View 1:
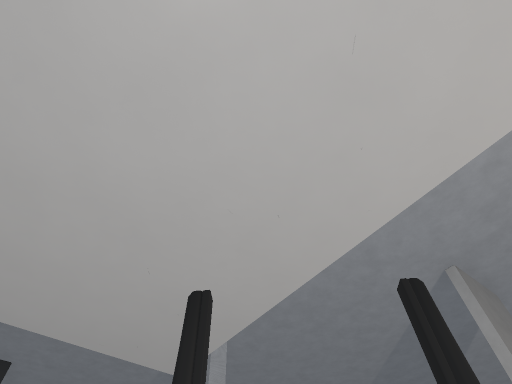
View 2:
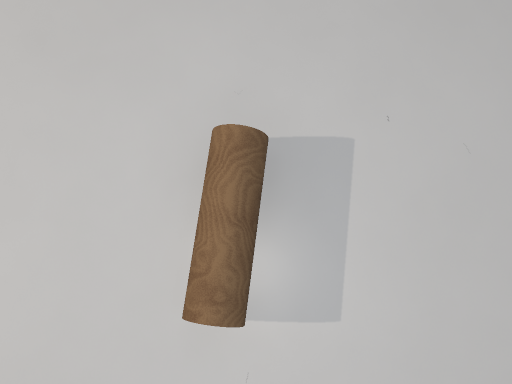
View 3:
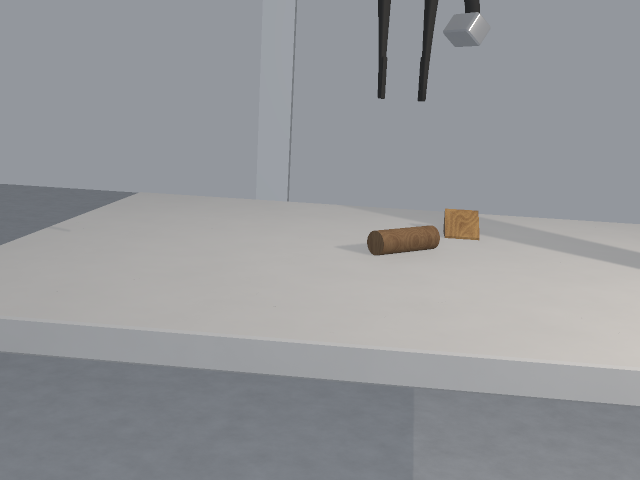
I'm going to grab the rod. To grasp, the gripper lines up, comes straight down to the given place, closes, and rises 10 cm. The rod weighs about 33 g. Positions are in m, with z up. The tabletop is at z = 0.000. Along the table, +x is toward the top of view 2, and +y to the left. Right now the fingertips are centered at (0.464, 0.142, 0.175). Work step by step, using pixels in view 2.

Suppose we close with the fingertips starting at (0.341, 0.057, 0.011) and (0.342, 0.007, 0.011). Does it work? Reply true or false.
Open fingertips: (184, 162) and (285, 160)
Their height above the table: 0.011 m
Way in: clear.
The fingers overlap it by 0.017 m from their tips.
Width at the pads: 0.028 m
Once gripped, the pads press on it about 5° from head-on.
Weight: about 33 g
Center of mass: (227, 223), 0.032 m horizontally from the middle of where it's gripped
The pads can hold that.
Answer: true
